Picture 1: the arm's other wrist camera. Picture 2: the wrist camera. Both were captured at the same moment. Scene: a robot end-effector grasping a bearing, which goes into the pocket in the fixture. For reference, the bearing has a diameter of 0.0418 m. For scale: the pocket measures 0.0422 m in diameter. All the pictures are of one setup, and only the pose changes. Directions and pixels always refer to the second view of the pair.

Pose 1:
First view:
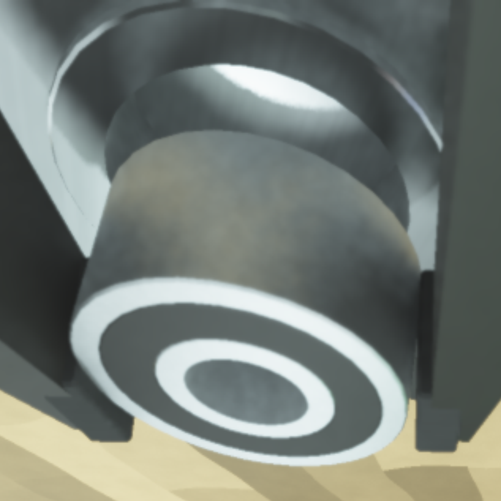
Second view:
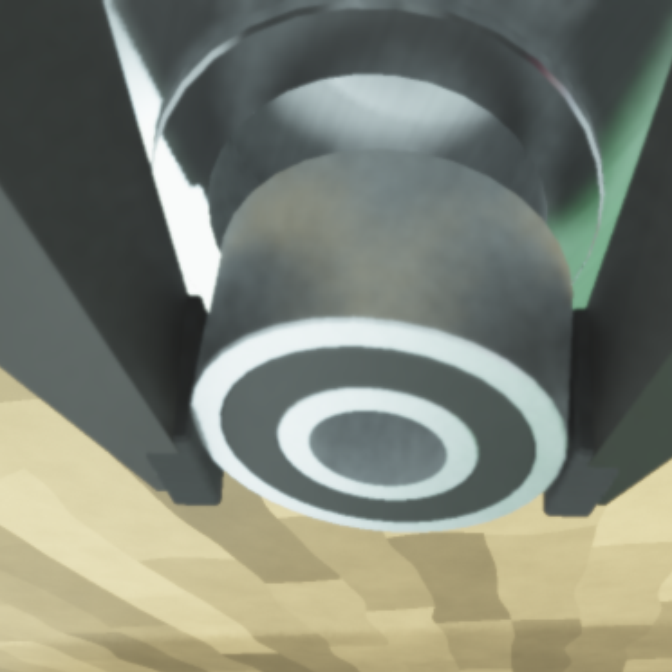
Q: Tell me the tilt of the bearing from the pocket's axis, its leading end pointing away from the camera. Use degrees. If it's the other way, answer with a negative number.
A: 3
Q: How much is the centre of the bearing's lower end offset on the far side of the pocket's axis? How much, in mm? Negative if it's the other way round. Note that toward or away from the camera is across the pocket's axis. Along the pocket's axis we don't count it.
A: -2
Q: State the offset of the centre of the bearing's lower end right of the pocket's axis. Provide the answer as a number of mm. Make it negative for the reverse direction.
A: 2
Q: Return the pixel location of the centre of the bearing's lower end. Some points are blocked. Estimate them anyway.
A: (394, 310)

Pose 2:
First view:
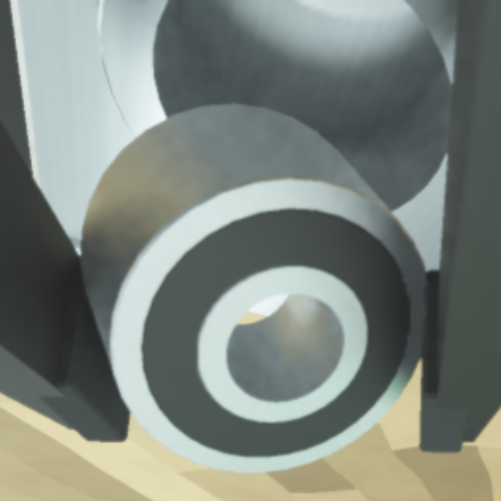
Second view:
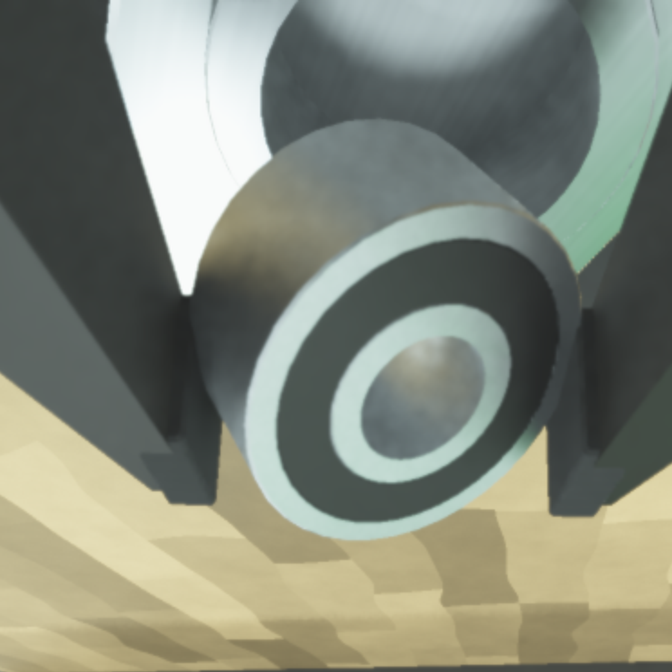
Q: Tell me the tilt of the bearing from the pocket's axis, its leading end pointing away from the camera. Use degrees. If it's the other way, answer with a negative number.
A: 21
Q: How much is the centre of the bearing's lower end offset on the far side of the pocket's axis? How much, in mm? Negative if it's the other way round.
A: 5
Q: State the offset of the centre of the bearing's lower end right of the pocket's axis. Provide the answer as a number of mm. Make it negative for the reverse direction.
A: -9
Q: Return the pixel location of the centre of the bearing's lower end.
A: (353, 313)

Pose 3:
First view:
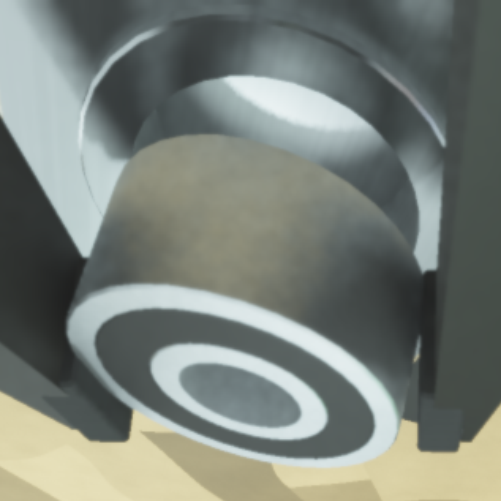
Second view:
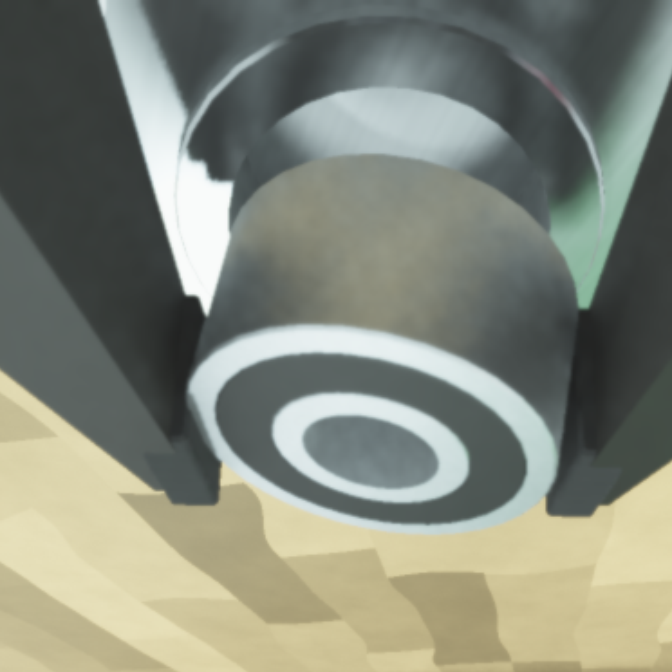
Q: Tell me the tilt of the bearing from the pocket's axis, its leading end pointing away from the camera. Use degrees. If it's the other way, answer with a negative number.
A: -3
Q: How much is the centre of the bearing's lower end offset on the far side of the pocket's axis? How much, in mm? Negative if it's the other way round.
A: -6
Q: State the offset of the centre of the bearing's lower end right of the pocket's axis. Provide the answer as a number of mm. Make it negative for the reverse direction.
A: 2
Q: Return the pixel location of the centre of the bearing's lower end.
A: (400, 312)
